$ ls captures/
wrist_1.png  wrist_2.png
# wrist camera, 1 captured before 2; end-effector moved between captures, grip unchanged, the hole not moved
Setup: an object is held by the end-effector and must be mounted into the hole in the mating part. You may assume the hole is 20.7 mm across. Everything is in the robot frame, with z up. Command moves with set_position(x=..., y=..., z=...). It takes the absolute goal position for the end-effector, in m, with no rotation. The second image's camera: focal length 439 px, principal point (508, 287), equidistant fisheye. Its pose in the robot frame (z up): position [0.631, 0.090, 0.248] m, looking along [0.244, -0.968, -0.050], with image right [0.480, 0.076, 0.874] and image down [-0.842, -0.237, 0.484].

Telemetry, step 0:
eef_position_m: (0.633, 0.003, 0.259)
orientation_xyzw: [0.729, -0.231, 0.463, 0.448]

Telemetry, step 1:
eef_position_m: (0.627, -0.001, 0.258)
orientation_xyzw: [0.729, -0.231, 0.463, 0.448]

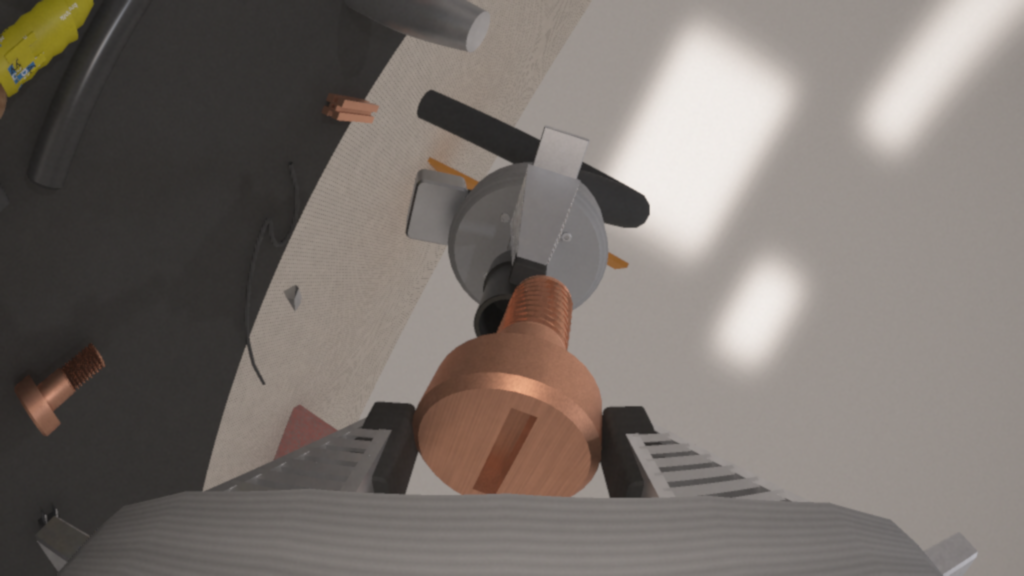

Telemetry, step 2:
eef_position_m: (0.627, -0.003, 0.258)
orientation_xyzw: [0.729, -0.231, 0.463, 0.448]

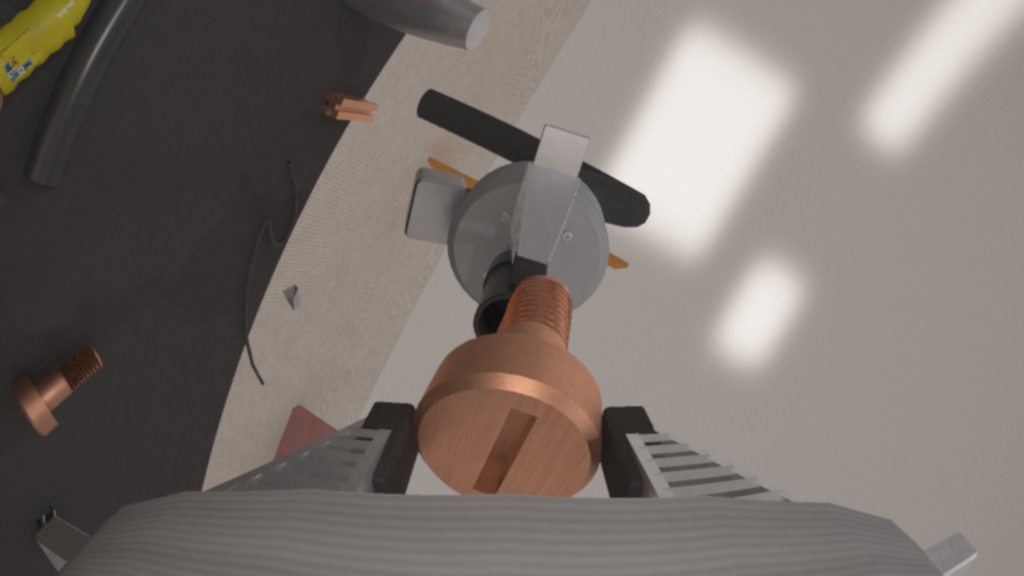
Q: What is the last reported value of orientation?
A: [0.729, -0.231, 0.463, 0.448]

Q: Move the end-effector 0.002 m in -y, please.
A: set_position(x=0.627, y=-0.005, z=0.258)
